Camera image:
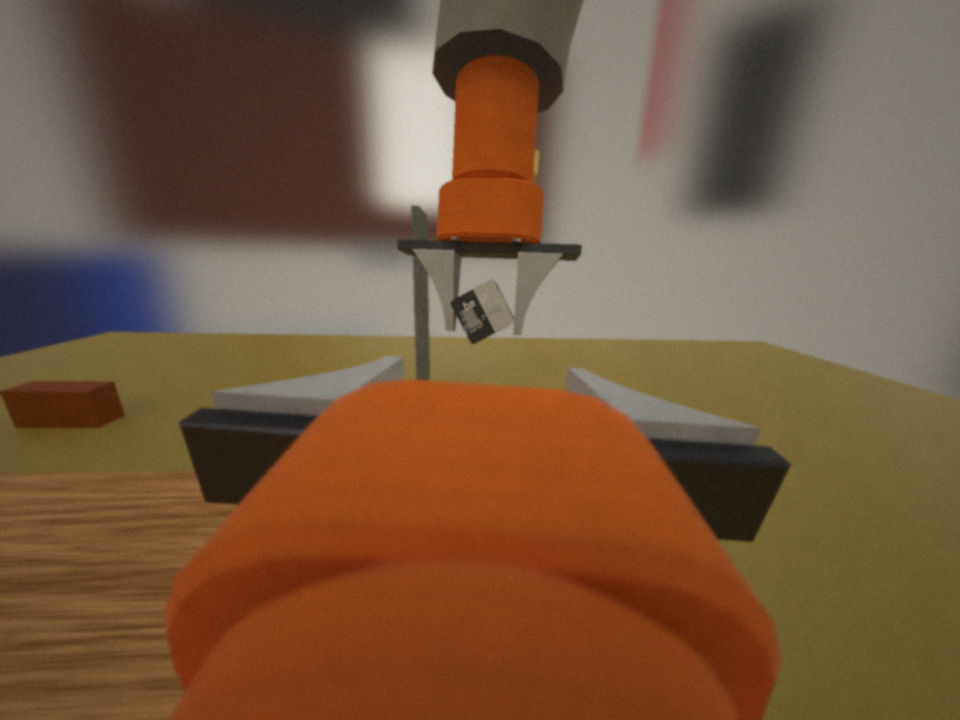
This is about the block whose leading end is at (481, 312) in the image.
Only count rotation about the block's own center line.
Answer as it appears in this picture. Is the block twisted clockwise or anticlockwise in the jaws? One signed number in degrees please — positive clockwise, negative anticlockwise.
-30.8
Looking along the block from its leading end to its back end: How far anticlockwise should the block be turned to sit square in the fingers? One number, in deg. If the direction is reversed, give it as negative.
-30.8
